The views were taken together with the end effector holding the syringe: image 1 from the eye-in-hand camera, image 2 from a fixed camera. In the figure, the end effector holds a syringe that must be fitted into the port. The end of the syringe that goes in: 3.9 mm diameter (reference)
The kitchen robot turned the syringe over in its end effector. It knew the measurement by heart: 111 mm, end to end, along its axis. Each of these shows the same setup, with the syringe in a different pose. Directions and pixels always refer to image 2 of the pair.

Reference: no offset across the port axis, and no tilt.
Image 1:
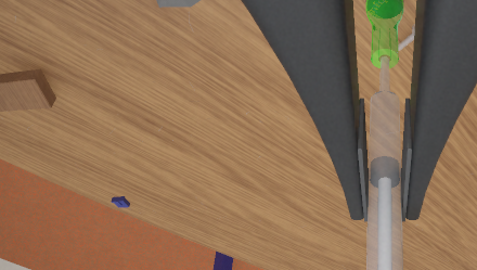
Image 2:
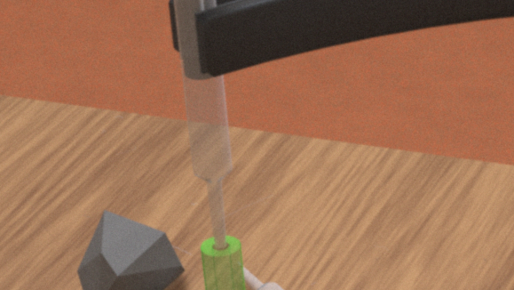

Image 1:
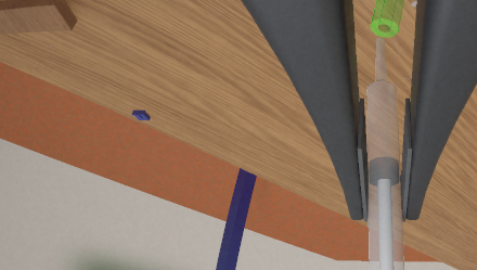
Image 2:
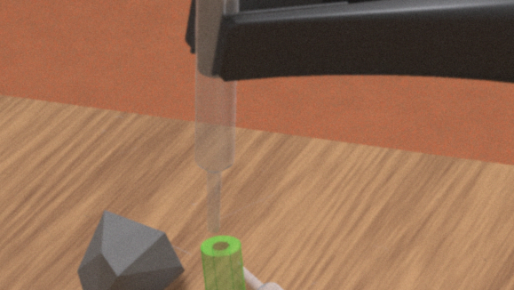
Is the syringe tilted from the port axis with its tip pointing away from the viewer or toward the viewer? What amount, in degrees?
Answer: 8.6° away

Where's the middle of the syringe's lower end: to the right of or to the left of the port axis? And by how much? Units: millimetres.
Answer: 1.4 mm left

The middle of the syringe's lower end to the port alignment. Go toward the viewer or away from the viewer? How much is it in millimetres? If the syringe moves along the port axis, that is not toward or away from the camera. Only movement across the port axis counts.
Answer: 0.1 mm toward

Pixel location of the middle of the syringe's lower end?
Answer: [213, 229]

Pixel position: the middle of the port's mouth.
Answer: [220, 245]

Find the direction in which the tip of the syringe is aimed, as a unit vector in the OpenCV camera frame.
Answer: [0.02, 0.81, 0.59]

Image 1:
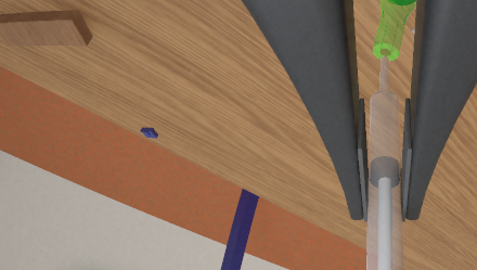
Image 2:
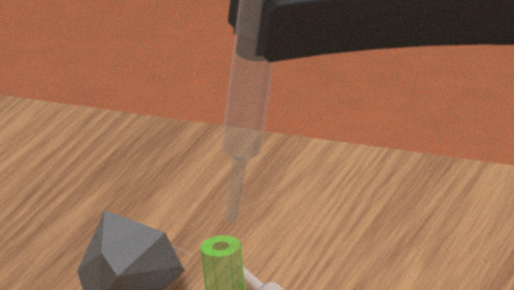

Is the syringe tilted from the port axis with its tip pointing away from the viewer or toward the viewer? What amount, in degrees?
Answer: 5.2° away

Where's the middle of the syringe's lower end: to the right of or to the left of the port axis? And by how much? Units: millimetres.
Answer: 3.4 mm right

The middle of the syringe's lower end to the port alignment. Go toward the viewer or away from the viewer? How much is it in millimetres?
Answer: 0.7 mm toward

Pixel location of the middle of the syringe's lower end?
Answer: [231, 220]

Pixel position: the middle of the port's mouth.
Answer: [220, 245]

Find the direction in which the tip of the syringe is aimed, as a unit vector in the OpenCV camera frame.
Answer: [-0.07, 0.84, 0.54]
